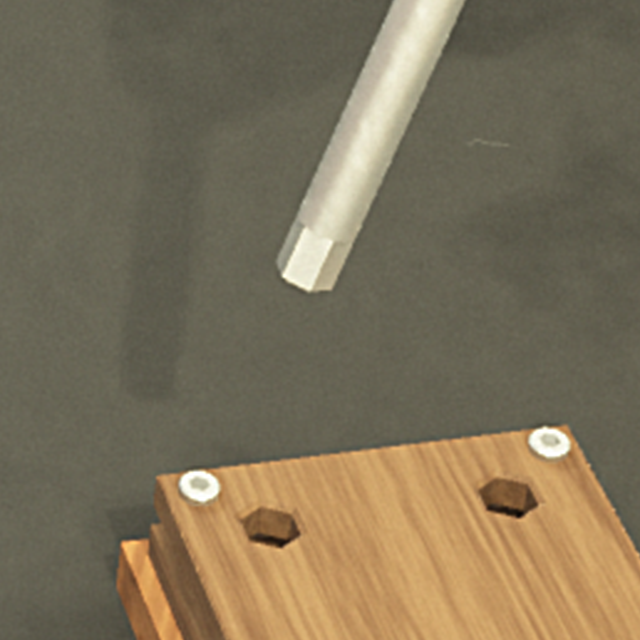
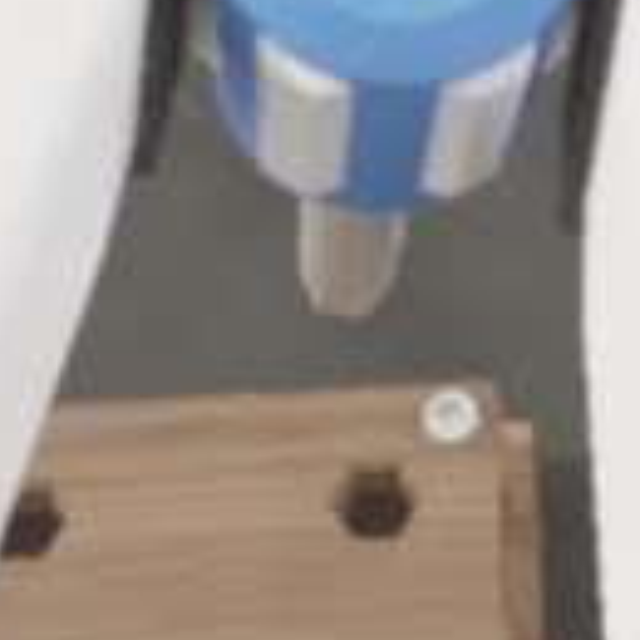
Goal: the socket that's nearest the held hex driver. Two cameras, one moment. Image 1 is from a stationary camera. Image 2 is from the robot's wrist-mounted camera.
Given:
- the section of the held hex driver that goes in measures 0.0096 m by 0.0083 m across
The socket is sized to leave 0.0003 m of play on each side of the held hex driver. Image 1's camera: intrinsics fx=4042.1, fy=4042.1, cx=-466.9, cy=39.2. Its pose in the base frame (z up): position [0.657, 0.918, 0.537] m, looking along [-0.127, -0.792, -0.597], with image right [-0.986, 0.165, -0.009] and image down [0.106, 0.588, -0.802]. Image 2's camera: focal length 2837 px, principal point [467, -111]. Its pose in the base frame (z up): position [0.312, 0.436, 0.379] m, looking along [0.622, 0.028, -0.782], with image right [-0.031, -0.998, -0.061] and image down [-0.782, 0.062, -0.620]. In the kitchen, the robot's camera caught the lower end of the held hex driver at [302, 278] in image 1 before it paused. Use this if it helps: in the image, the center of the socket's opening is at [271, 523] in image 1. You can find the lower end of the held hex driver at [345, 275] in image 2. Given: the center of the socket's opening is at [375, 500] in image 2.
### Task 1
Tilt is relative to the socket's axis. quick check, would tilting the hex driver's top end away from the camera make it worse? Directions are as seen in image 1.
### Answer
yes
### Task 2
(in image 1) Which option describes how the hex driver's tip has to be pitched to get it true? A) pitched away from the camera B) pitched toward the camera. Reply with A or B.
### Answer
A
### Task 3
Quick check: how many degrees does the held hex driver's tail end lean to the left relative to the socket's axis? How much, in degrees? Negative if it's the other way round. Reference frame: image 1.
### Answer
-14.9
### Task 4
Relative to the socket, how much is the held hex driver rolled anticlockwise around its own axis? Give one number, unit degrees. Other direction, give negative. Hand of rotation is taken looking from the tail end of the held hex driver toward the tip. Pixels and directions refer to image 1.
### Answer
-8.9
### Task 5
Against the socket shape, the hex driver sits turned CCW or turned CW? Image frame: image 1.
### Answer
CW
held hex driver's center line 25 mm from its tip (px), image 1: [363, 143]
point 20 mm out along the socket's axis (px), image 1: [283, 432]
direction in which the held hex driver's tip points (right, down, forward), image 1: [-0.30, 0.85, 0.43]
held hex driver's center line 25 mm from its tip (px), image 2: [353, 222]
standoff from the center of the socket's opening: 51 mm
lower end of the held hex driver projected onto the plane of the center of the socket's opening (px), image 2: [387, 501]
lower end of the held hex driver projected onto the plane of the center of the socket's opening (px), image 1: [269, 517]
